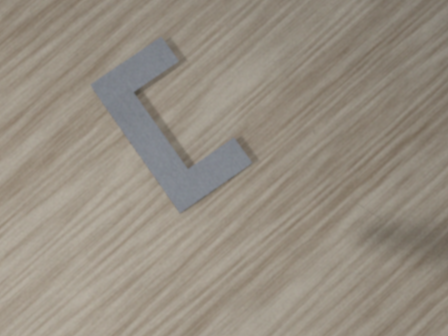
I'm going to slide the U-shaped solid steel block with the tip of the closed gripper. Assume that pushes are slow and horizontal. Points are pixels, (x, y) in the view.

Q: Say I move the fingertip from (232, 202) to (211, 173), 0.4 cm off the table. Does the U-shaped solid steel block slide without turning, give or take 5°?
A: Yes
